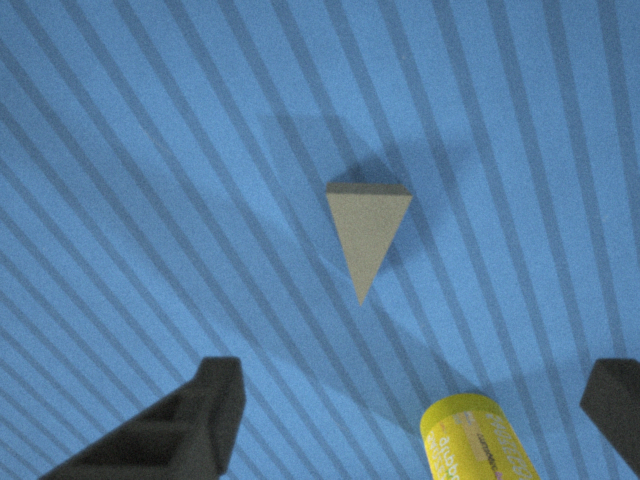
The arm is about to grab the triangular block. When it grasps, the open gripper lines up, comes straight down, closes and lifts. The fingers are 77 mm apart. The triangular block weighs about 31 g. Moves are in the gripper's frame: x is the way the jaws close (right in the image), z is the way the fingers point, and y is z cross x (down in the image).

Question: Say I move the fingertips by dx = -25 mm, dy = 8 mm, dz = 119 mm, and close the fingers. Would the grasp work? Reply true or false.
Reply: false
